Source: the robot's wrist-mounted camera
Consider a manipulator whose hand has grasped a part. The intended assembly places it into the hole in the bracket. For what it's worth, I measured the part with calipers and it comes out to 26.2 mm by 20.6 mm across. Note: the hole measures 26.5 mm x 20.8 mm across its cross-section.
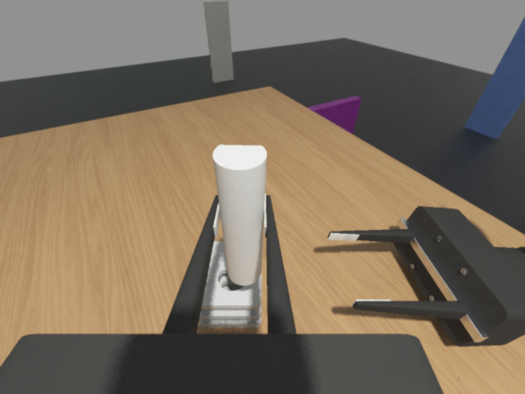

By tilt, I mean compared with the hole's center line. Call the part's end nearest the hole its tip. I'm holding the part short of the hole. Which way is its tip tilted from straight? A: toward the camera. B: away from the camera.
B
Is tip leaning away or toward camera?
away
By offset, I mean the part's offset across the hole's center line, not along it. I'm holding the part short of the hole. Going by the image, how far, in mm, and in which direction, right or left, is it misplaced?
10 mm, right
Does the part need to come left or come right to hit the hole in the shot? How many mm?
Left, 10 mm
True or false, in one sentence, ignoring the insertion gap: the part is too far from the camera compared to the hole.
False, it is not too far from the camera.
